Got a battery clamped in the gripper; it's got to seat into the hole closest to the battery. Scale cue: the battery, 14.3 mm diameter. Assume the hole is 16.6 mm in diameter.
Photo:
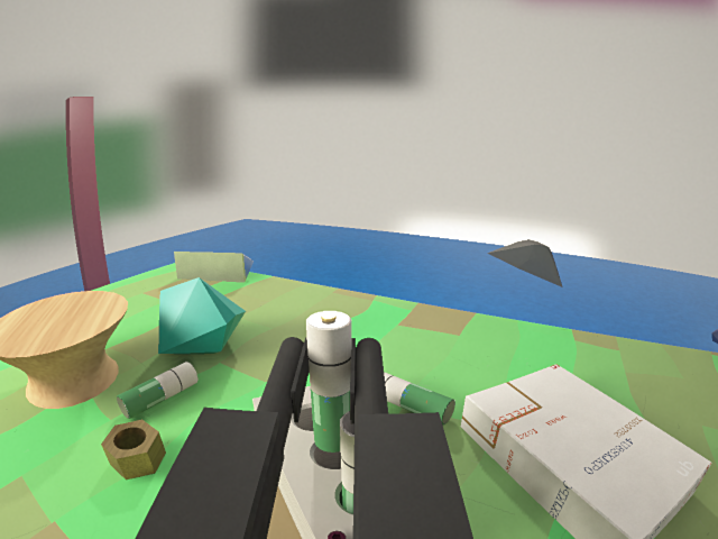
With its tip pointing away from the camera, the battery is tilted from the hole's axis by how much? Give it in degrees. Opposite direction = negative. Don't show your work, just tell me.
0
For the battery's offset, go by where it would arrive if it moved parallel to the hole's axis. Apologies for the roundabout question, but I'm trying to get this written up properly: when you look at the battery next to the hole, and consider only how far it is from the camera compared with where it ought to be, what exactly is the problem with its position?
It's too far from the camera
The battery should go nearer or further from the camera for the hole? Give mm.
Nearer, 3 mm.
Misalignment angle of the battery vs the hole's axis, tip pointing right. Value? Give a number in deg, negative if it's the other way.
0
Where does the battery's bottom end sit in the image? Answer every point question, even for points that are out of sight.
(333, 440)
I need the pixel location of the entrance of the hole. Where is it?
(335, 451)
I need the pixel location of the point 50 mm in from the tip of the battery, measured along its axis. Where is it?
(328, 319)
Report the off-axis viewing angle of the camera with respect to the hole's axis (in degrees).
47°
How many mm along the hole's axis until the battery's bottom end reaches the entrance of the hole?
3 mm
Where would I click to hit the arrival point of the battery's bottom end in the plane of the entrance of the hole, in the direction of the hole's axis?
(333, 446)
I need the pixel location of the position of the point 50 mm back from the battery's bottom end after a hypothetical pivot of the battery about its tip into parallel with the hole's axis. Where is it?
(328, 319)
